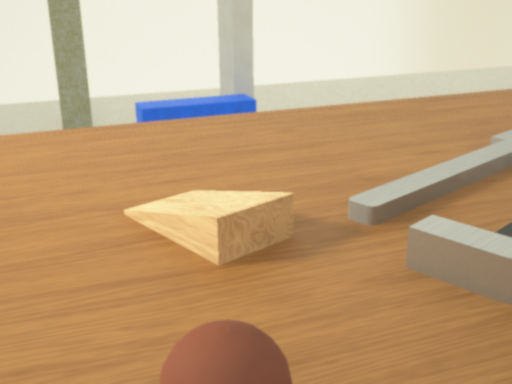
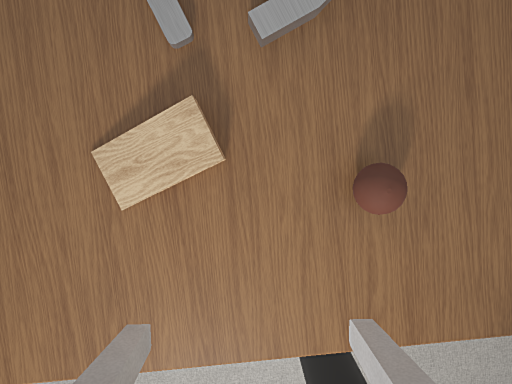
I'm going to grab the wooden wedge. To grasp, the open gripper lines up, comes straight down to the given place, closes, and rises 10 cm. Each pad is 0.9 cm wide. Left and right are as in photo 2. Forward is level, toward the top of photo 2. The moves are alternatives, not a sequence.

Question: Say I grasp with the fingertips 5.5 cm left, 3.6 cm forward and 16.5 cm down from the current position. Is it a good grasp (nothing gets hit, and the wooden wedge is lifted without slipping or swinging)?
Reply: No.

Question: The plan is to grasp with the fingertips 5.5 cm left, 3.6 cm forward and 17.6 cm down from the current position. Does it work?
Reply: No
